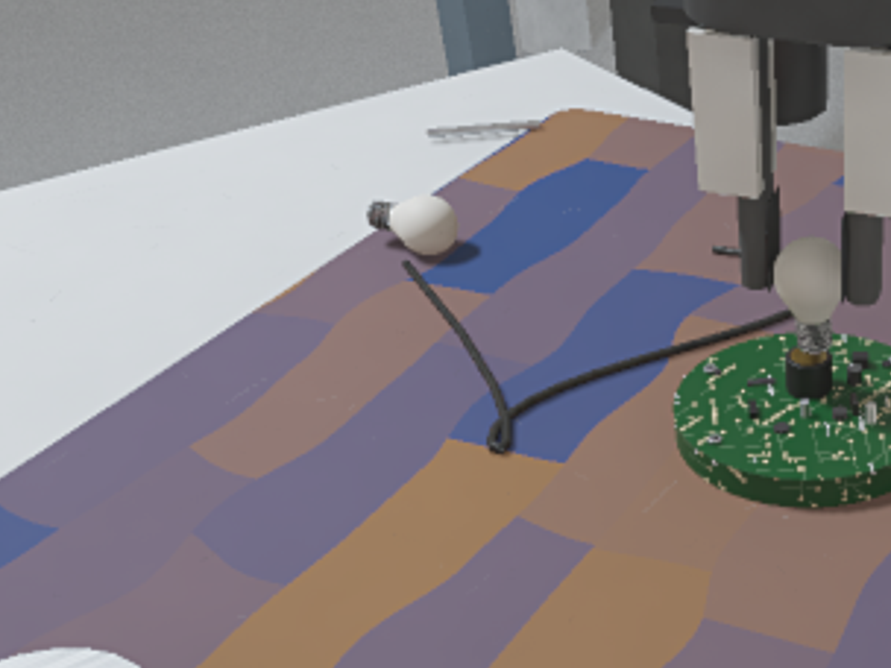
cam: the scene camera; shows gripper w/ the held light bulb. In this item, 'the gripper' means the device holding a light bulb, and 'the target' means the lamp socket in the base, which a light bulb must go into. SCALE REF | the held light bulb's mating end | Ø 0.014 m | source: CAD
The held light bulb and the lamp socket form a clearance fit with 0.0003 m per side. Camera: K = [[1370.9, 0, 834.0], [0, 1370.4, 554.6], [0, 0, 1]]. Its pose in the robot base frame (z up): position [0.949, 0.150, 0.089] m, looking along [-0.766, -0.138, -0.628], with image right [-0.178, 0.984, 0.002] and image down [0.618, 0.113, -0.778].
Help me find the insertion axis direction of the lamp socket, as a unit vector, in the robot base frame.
[0.00, 0.00, -1.00]
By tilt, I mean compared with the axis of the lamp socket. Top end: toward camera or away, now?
toward
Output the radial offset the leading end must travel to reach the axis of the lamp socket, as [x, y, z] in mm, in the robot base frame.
[-1.8, -2.7, 0.0]
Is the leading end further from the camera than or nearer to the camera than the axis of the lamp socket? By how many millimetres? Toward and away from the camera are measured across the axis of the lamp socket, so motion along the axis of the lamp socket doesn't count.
Unclear from this view: somewhere between 11.0 mm nearer and 1.0 mm nearer. A closer look or another angle would help.
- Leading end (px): (814, 344)
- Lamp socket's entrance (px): (808, 355)
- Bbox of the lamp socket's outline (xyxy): [790, 345, 827, 364]
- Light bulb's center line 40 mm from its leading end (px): (810, 254)
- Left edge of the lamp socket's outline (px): (790, 355)
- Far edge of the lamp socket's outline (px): (808, 345)
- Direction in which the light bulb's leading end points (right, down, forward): [0.03, 0.72, 0.69]
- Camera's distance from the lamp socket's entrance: 54.3 cm
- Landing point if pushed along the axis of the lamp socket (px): (814, 358)
